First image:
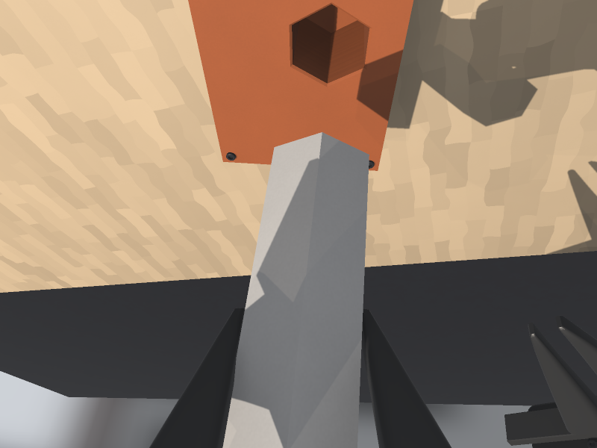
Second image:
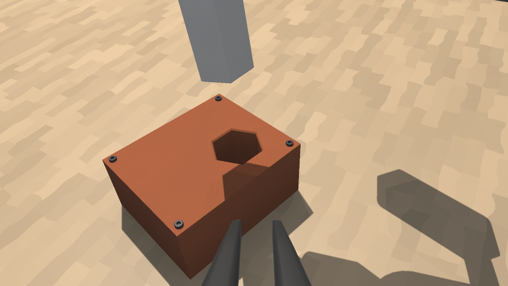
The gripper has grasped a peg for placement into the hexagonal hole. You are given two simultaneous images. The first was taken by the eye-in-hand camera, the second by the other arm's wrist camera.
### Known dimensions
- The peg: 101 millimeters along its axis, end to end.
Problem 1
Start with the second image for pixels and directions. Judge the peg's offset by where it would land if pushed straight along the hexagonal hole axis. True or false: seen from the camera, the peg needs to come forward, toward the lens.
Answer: False

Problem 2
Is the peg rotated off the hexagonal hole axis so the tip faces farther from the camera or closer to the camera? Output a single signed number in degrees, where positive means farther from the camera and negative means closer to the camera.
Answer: 2

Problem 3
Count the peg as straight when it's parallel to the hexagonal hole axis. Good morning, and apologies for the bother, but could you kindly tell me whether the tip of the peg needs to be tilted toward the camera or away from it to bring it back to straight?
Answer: Toward
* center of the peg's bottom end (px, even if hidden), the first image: x=320, y=164
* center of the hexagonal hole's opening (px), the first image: x=329, y=48
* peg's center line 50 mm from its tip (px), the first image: x=305, y=302
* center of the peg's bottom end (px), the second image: x=225, y=67
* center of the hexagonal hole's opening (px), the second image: x=236, y=145
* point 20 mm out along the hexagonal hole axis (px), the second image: x=234, y=123
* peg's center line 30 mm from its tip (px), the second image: x=214, y=20
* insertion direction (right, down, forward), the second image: [0.04, 0.73, 0.68]
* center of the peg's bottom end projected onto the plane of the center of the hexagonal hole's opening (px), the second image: x=233, y=147
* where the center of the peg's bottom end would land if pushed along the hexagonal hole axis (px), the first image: x=329, y=54

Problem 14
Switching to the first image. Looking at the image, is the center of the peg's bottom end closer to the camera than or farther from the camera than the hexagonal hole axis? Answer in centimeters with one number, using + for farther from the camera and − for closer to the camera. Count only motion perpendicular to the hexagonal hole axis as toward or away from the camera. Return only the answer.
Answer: 0.3

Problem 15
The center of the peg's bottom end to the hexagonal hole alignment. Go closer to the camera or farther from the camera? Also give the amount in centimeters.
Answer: closer, 0.3 cm
